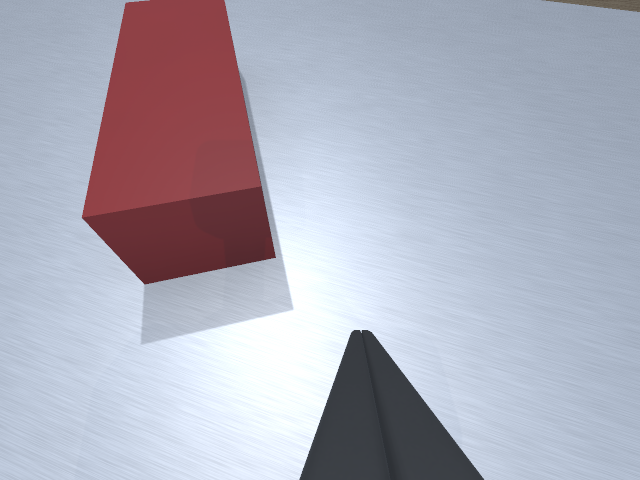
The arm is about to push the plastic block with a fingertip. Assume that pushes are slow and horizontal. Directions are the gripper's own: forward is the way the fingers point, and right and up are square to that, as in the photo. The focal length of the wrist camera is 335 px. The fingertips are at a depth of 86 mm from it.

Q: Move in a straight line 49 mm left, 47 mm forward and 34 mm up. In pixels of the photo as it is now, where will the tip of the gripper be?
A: (215, 175)

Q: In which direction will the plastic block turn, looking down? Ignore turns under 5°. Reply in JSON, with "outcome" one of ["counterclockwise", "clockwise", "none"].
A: {"outcome": "none"}
